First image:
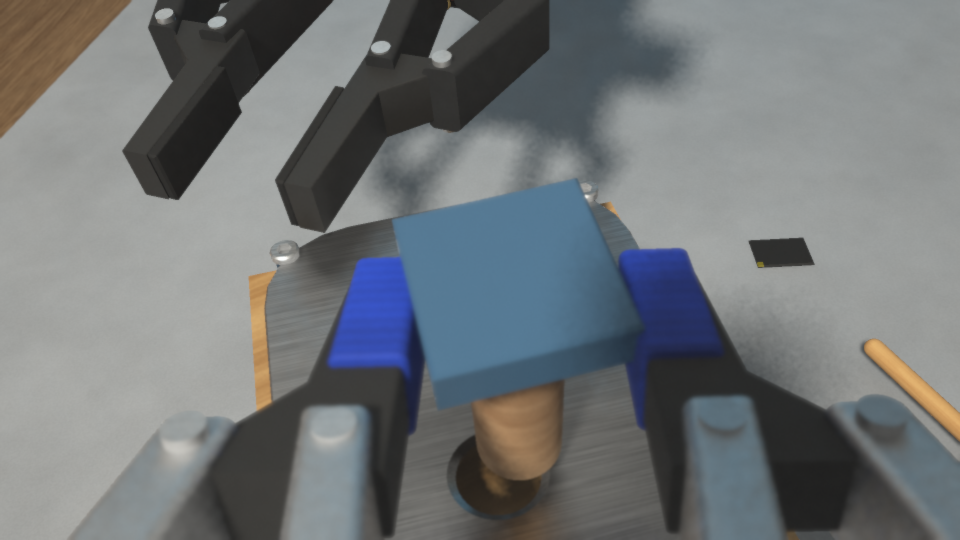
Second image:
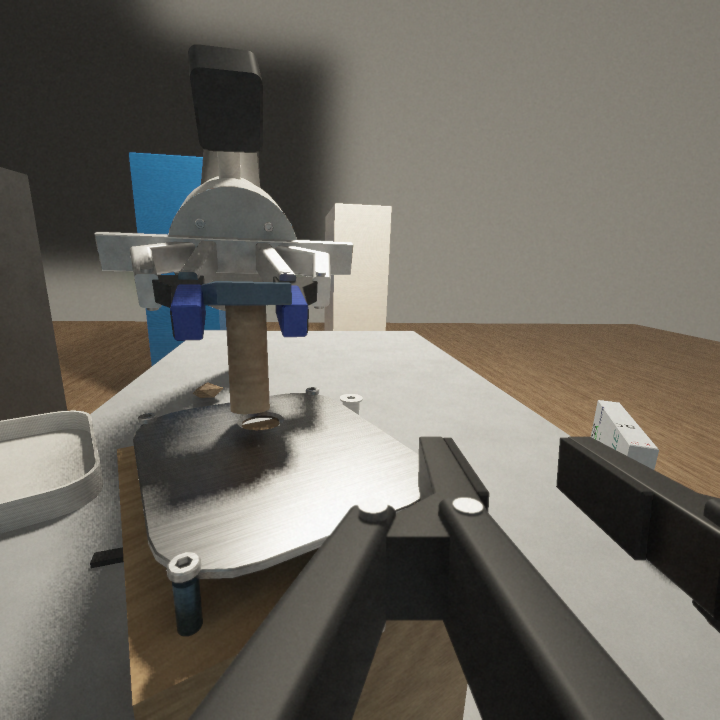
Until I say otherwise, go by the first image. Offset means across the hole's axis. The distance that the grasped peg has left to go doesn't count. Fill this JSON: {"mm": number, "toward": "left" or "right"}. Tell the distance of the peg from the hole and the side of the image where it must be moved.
{"mm": 4, "toward": "left"}

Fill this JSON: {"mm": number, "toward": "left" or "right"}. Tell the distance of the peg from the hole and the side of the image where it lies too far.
{"mm": 4, "toward": "right"}

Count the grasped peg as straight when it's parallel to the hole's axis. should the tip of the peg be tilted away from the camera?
no

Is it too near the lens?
No
